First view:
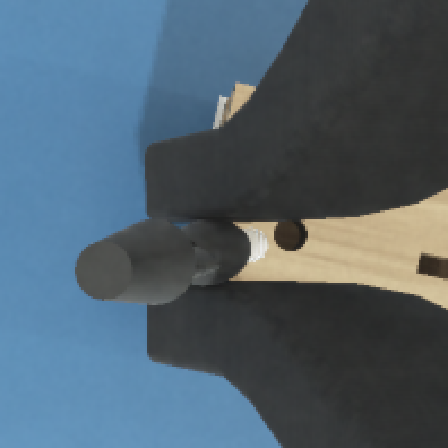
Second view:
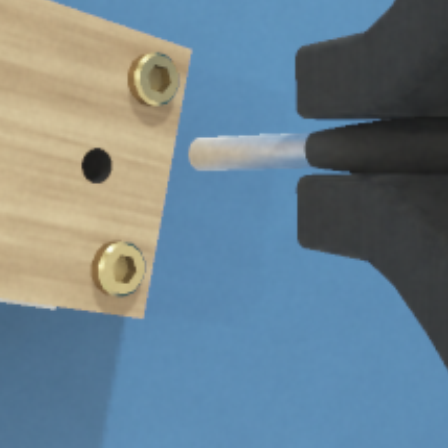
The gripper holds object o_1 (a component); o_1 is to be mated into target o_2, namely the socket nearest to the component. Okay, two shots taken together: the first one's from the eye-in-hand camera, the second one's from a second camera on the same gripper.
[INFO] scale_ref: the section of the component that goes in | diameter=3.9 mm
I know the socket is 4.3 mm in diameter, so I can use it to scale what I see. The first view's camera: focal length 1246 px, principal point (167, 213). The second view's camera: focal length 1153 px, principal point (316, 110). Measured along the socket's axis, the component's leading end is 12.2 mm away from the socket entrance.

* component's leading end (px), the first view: (251, 244)
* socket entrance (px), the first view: (290, 234)
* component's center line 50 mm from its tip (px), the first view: (172, 258)
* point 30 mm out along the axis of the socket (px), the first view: (326, 230)
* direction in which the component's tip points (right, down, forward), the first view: [0.19, 0.00, 0.98]
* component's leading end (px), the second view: (199, 154)
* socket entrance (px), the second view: (97, 165)
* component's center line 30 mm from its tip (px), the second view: (425, 145)
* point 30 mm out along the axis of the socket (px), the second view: (259, 167)
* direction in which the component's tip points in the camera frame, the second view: [-0.82, 0.05, 0.57]
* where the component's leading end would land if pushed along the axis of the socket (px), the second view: (138, 154)
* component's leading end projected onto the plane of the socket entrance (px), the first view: (242, 245)
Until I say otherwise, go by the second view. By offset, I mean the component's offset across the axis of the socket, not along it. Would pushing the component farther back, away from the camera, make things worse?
Yes
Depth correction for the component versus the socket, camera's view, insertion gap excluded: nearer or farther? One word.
nearer
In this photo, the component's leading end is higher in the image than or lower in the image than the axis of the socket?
higher
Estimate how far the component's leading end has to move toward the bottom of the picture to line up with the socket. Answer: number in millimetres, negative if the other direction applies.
1.4
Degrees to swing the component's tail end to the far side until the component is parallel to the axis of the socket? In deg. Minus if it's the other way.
-12
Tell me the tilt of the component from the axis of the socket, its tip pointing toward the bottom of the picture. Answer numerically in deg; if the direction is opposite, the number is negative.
2
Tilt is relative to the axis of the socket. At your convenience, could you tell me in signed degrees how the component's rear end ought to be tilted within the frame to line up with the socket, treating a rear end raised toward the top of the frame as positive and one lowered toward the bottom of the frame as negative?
-2°
